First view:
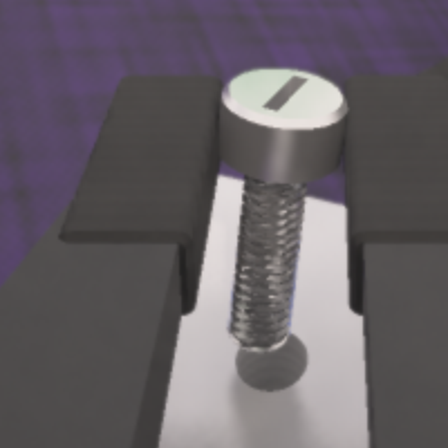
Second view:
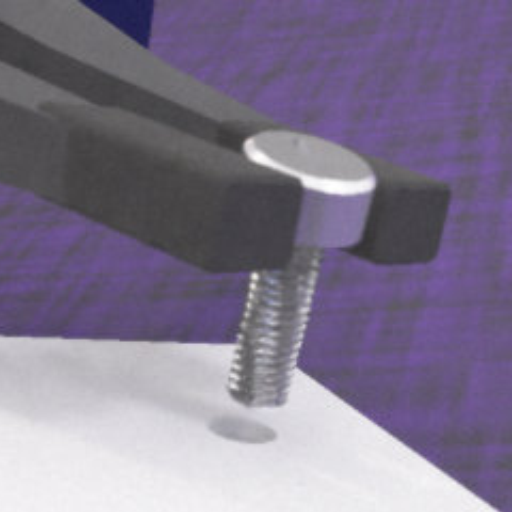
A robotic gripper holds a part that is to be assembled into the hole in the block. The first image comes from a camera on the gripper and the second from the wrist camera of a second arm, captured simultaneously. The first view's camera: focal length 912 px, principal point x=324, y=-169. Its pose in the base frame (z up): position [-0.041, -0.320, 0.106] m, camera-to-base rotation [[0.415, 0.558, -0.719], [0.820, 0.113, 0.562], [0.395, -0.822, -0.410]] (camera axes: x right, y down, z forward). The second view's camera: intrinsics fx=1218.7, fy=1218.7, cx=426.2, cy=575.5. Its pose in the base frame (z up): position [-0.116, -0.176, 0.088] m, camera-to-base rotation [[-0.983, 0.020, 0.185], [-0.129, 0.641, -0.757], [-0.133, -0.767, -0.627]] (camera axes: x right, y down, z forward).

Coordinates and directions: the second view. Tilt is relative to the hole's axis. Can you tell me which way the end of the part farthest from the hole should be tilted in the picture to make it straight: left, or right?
Left
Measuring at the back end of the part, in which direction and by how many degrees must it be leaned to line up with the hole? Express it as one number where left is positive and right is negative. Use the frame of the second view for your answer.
+3°
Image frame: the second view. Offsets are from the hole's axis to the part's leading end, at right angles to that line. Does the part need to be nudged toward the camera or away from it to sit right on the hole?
Toward it
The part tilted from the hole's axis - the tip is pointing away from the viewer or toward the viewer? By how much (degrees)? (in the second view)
11 degrees away
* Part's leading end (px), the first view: x=258, y=331
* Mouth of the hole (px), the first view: x=271, y=359
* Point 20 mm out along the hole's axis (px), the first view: x=267, y=181
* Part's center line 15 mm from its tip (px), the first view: x=275, y=182
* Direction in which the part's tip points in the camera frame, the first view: [-0.12, 0.98, 0.14]
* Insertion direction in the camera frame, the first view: [0.00, 0.95, 0.30]
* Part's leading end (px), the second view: x=256, y=396
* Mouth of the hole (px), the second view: x=241, y=429
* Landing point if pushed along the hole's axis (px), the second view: x=250, y=428
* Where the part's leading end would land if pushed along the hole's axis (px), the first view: x=258, y=358
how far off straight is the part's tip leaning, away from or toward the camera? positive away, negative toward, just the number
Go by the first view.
-9°
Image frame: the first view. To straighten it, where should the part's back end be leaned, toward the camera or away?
It should be leaned toward the camera.
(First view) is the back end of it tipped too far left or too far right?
right
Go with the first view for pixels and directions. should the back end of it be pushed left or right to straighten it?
left
